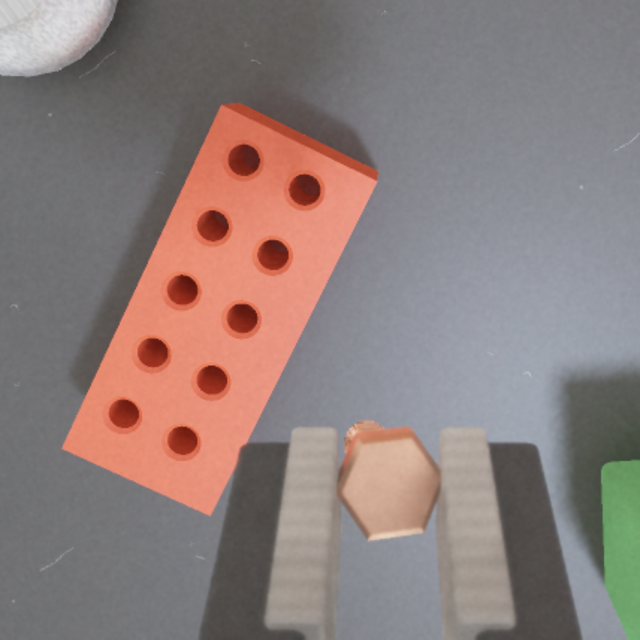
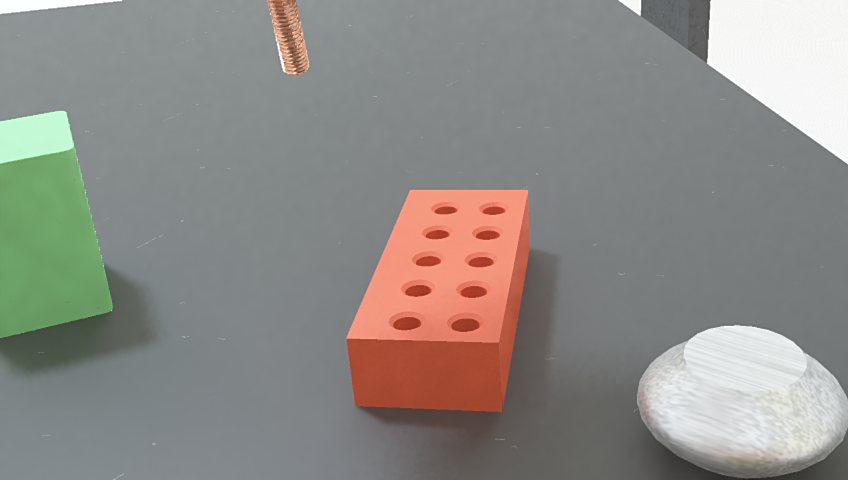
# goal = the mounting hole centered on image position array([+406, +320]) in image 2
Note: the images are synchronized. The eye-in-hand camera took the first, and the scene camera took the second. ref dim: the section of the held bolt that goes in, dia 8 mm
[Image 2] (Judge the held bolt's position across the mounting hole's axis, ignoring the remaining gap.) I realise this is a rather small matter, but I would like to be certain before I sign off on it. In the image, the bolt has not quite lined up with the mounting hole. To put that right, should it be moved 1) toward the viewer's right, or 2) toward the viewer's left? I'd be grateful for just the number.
1
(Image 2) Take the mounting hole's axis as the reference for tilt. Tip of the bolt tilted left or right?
Right
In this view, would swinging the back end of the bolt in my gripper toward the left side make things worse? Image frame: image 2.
Yes
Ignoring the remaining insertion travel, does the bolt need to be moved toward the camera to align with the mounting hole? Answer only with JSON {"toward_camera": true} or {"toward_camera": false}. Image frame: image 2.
{"toward_camera": true}
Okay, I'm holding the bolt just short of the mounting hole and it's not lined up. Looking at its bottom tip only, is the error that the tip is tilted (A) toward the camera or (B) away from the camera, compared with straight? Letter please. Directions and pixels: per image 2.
B
